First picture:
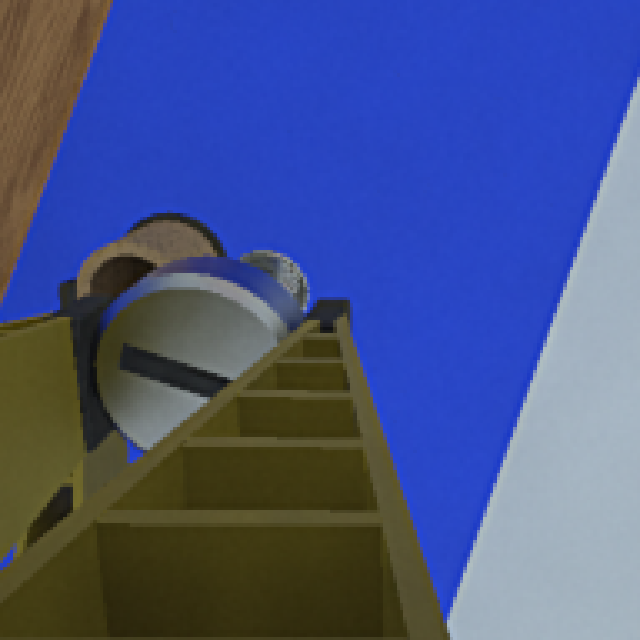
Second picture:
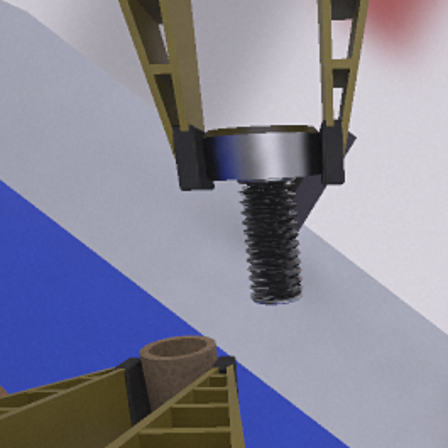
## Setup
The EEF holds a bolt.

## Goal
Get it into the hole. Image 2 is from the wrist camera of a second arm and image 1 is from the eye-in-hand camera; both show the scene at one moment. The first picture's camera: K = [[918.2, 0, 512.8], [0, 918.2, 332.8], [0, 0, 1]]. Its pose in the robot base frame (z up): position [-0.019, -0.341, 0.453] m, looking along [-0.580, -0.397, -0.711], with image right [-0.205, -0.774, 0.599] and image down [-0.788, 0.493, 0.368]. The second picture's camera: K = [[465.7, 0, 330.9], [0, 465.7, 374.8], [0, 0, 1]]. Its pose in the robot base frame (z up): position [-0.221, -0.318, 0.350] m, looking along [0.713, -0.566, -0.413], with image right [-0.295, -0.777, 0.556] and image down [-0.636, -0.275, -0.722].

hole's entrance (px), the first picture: [131, 295]
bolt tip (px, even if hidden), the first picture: [267, 290]
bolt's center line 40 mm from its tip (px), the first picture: [203, 368]
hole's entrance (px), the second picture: [178, 346]
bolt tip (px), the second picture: [277, 297]
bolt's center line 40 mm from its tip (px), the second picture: [263, 148]
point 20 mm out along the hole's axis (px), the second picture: [166, 279]
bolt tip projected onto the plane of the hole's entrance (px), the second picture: [280, 336]
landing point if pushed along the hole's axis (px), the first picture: [281, 275]

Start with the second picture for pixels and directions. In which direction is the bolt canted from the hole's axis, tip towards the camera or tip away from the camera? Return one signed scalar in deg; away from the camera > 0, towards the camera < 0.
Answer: 2

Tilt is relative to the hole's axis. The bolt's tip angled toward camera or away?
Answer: away

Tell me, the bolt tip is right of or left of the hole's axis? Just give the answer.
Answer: right

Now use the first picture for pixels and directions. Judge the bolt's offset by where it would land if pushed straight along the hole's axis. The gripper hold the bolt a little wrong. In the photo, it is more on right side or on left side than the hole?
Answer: Right side
